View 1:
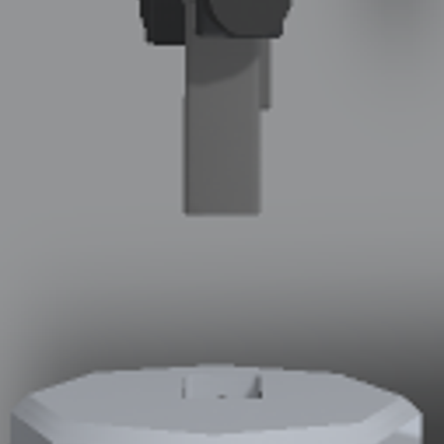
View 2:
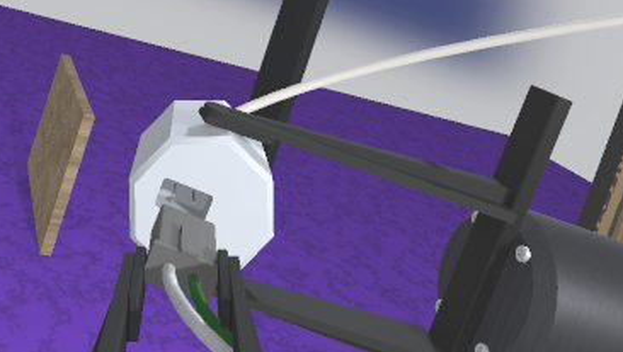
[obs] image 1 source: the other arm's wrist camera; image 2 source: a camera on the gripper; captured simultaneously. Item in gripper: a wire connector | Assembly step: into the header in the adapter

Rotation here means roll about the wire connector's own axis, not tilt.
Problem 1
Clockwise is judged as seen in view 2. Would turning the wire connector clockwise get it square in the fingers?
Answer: No
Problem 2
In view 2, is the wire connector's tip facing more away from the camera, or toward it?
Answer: Away
